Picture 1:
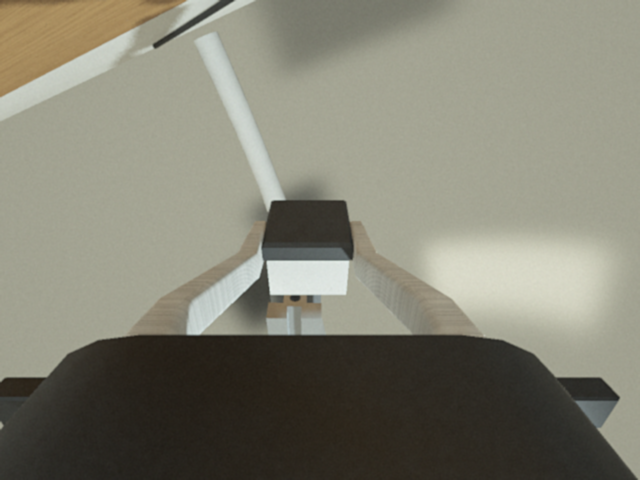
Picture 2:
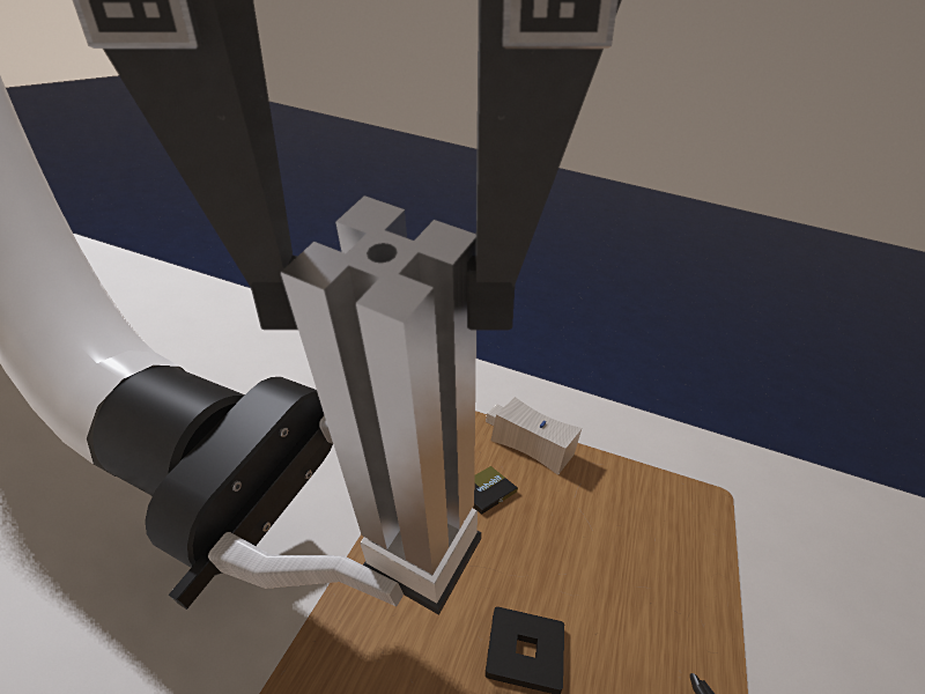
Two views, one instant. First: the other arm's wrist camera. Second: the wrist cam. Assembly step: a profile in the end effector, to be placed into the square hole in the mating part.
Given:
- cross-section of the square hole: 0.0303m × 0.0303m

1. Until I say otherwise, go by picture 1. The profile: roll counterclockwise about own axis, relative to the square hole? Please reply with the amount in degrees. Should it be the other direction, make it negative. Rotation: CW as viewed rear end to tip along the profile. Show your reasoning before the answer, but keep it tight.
Across its tip, its midline runs from (269, 297) to (321, 297)
Matched to the square hole, that would run from (269, 297) to (321, 297)
So it's rolled about 0°
Answer: 0

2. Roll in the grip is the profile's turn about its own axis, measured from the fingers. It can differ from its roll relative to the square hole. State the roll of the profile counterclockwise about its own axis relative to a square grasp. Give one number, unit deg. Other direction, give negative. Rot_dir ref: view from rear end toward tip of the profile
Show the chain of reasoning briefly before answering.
Across its tip, its midline runs from (269, 297) to (321, 297)
Square in the fingers, that would run from (273, 288) to (318, 307)
So it's rolled about 29° clockwise
Answer: -29

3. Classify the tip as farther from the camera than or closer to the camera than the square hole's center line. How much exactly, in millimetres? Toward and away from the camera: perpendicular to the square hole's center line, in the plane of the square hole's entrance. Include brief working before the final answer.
Picture 1: tip at (295, 297), square hole at (308, 270)
Picture 2: tip at (418, 519), square hole at (419, 526)
Let g be the gap along the axis, d the offset away from picture 1's camera, and s the offset to the right in picture 1
s ≈ -7.8 mm
In picture 1 it looks 15.8 mm out along the axis: 0.74 g - 0.67 d - 0.02 s = 15.8
In picture 2 it looks 0.0 mm across the axis (right is positive): 0.74 d + 0.67 s = 0.0
Solving: g = 27.5 mm, d = 7.1 mm
Answer: 7.1 mm farther

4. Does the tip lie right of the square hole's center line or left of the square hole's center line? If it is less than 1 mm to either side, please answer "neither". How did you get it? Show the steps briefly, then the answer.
Tip at (295, 297), square hole at (308, 270)
Gap along the axis ≈ 27.4 mm
Pushed straight in, it lands at (293, 261)
Its miss has a component of 15.0 px left
Scale that way ≈ 1.92 px/mm
Offset = 15.0 / 1.92 = 7.8 mm
Answer: Left

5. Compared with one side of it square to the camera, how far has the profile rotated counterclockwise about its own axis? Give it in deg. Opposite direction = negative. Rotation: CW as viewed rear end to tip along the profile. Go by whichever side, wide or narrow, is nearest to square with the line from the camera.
5

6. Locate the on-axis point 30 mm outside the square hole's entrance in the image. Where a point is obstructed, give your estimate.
(309, 309)

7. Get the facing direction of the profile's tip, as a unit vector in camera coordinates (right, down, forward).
[0.00, -0.80, -0.60]

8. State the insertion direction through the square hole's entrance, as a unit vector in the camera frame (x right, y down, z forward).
[0.00, -0.80, -0.59]

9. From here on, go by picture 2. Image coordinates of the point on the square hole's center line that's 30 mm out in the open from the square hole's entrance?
(414, 490)

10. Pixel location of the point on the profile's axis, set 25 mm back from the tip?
(414, 486)

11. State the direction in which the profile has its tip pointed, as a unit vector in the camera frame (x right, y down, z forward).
[0.00, 0.65, 0.76]

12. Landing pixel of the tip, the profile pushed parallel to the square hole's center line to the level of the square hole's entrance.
(423, 550)

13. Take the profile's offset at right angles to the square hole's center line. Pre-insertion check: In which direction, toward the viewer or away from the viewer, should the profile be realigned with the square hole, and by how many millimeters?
Away from the viewer, 10.5 mm

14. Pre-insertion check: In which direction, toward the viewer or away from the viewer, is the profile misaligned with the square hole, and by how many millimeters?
Toward the viewer, 10.5 mm
